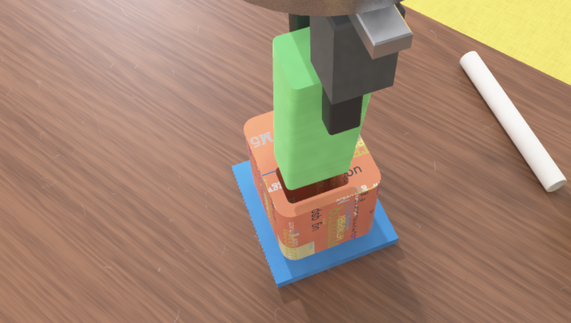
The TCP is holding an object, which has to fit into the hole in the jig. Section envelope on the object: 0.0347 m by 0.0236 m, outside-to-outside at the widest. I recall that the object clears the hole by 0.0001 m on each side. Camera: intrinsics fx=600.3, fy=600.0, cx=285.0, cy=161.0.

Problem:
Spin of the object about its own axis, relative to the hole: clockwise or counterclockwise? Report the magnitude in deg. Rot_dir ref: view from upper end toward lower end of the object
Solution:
clockwise, 1°

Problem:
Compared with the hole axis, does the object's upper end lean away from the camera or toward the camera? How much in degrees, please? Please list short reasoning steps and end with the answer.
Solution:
Lower end at [311, 160]
50 mm back along its center line: [317, 116]
If it were straight, that would be at [310, 103]
The difference has a component of 12.9 px toward the camera
At about 1.82 px/mm, that's 12.9 / 1.82 = 7.1 mm
Its upper end leans asin(7.1 / 50) = 8° that way, so its lower end points away from the camera
=> toward, 8°

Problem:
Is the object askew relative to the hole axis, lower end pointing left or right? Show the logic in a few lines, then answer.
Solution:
Lower end at [311, 160]
50 mm back along its center line: [317, 116]
If it were straight, that would be at [310, 103]
The difference has a component of 6.8 px right
At about 2.25 px/mm, that's 6.8 / 2.25 = 3.0 mm
Its upper end leans asin(3.0 / 50) = 3° that way, so its lower end points left
=> left

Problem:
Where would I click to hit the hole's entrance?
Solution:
[311, 175]

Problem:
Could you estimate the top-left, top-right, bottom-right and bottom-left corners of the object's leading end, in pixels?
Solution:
[272, 151], [334, 131], [351, 170], [287, 191]

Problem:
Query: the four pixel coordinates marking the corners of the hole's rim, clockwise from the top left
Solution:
[273, 168], [333, 148], [350, 183], [289, 205]

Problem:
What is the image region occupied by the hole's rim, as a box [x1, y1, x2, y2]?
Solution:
[273, 148, 350, 205]

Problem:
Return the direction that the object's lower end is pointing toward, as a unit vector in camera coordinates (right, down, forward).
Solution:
[-0.01, 0.39, 0.92]

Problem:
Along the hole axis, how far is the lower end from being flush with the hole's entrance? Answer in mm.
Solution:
13.9 mm

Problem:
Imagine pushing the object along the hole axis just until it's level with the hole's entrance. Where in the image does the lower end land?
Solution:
[312, 174]

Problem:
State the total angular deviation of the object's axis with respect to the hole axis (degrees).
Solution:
9°
